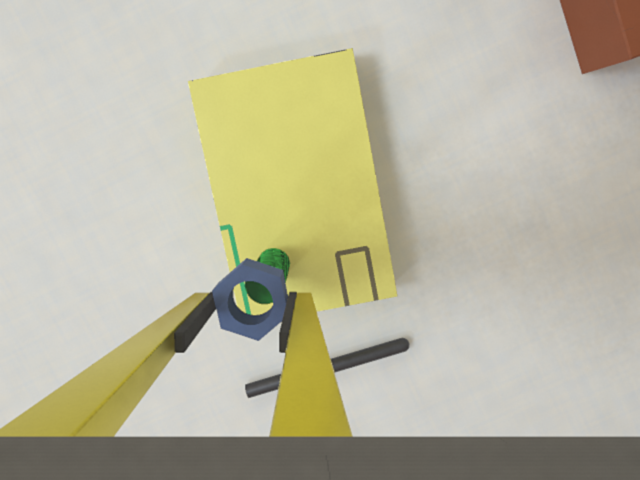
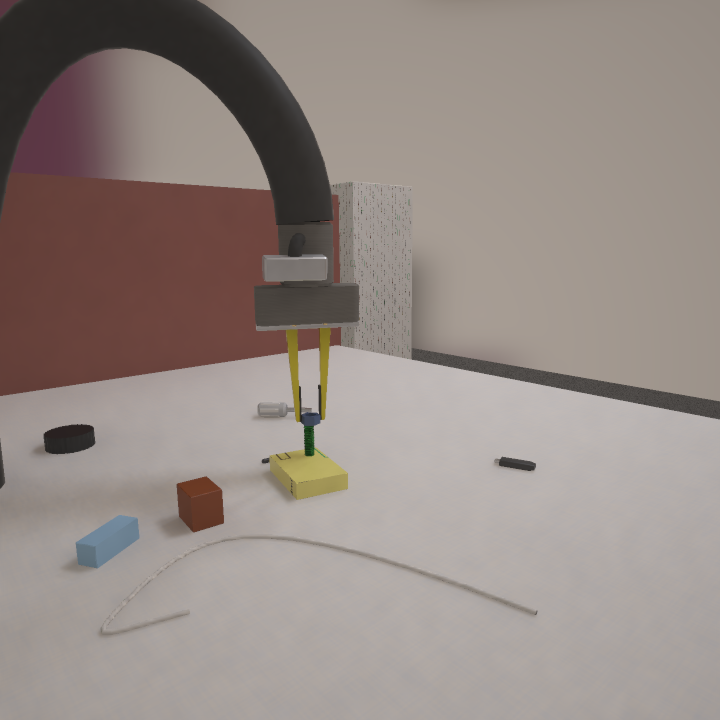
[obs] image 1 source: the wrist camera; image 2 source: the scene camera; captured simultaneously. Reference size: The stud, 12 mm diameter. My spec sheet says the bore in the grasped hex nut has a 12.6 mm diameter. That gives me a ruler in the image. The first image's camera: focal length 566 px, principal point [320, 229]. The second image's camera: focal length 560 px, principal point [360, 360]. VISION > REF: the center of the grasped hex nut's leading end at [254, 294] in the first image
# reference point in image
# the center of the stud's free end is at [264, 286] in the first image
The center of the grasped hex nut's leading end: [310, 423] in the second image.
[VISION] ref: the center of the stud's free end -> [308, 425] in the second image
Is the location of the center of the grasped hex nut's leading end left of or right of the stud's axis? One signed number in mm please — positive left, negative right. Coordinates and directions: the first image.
2.6
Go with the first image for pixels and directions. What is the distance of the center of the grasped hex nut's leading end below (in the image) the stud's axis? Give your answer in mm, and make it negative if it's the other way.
1.9
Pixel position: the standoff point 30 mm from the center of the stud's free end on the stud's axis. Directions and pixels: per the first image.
[252, 314]
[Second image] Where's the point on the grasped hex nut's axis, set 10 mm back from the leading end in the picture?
[310, 414]
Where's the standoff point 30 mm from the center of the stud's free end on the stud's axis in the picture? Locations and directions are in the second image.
[308, 400]
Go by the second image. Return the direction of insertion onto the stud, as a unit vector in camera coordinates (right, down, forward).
[0.01, 0.98, 0.20]
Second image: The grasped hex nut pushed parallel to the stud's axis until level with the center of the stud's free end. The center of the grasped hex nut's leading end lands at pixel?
[310, 425]
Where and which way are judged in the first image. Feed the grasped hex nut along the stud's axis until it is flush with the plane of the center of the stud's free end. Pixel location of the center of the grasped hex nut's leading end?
[255, 292]
